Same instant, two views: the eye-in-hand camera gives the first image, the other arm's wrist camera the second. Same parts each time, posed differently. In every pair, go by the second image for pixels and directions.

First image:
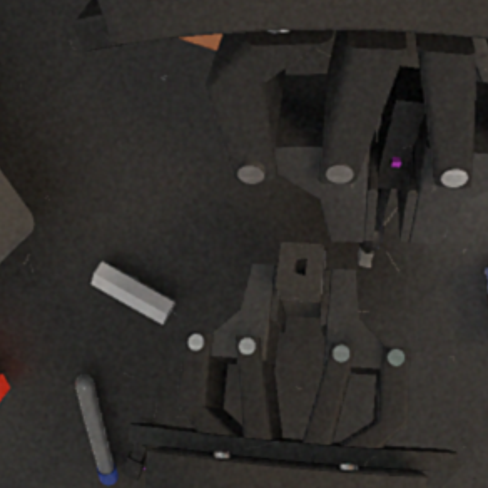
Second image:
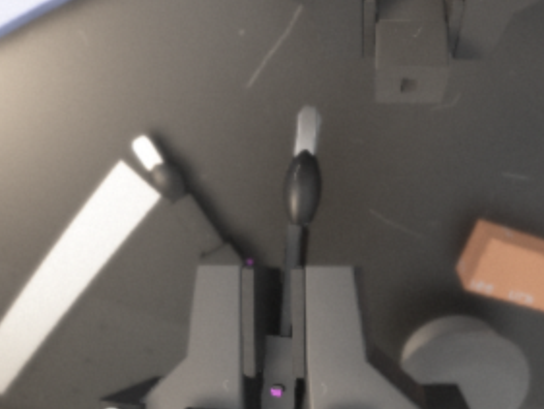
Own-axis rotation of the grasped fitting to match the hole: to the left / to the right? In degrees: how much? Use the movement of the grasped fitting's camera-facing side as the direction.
right, 3.3°
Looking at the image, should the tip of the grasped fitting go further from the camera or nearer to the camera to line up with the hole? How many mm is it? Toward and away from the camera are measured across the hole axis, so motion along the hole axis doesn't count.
nearer, 1.1 mm
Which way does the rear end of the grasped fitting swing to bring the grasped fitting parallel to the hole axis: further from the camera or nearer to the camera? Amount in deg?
nearer, 7.1°
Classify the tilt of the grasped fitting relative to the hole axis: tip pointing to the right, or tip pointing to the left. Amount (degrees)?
right, 4.9°
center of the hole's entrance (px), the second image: (411, 85)
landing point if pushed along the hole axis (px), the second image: (312, 88)
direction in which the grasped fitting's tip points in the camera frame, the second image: [0.08, -0.97, 0.22]
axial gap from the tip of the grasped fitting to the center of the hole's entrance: 3.9 mm

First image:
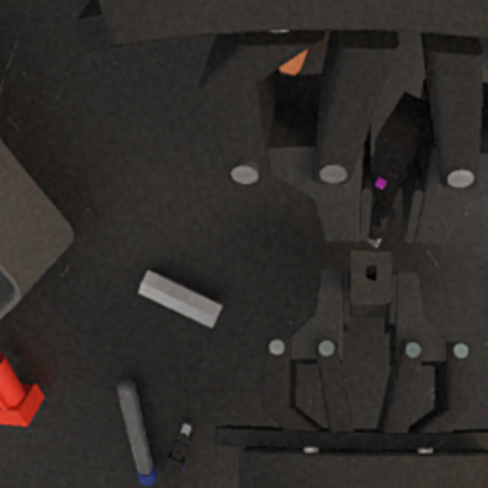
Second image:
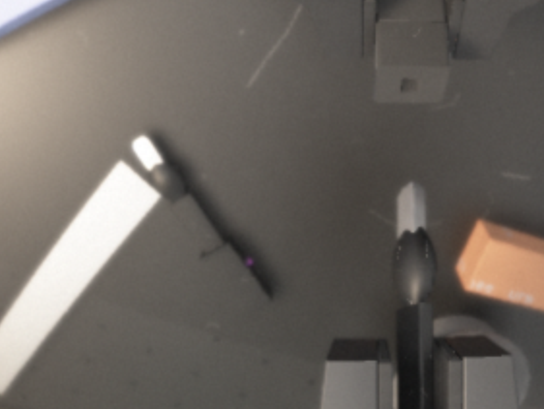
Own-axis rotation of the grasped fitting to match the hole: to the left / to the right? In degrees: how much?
left, 27.0°
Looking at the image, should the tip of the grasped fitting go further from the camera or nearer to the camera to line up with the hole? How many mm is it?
nearer, 3.3 mm
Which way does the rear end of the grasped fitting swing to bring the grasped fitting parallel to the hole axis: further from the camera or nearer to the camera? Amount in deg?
further, 5.6°
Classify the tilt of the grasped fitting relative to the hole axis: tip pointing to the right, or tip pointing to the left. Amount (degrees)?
right, 0.5°
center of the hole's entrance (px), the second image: (411, 85)
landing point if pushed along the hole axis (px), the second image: (409, 93)
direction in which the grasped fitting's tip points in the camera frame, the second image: [0.01, -0.91, 0.42]
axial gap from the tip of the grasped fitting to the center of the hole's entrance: 17.2 mm
